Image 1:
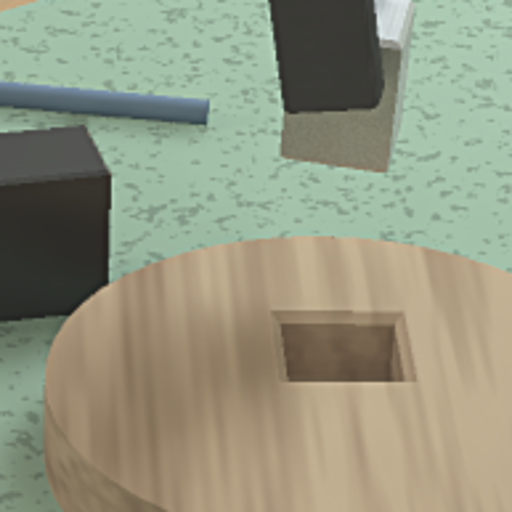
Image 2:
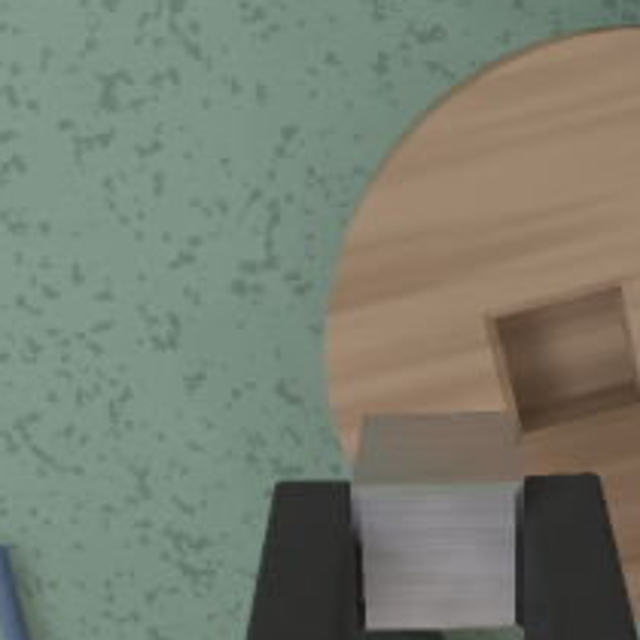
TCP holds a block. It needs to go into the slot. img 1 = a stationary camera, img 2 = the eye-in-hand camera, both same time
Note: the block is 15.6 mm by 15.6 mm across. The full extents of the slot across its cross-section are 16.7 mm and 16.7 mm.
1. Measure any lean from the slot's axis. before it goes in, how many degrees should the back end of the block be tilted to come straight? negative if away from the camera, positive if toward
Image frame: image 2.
-2.4°
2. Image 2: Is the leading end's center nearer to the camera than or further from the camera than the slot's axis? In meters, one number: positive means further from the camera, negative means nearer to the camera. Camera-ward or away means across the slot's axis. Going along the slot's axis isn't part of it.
+0.0002
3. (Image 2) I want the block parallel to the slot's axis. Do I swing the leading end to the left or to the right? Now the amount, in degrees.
Left, 0.8°
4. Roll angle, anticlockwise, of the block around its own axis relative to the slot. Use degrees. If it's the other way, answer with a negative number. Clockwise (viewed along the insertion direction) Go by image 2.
-12.7
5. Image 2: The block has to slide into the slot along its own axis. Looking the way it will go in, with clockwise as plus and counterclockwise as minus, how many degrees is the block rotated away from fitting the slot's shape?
+12.7°
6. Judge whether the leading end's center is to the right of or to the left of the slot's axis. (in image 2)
Left
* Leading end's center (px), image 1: (340, 144)
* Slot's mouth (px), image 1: (342, 345)
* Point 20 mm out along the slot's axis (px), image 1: (351, 222)
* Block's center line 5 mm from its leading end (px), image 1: (343, 113)
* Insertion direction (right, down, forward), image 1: [-0.04, 0.82, 0.57]
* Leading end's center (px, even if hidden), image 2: (437, 476)
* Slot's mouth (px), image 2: (573, 364)
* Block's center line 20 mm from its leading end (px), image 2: (439, 561)
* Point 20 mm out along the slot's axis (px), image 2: (599, 424)
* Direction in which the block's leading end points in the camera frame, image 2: [0.00, -0.11, 0.99]
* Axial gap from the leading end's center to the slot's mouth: 0.0224 m
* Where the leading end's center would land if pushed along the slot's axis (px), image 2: (432, 401)
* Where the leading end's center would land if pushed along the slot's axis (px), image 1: (331, 280)
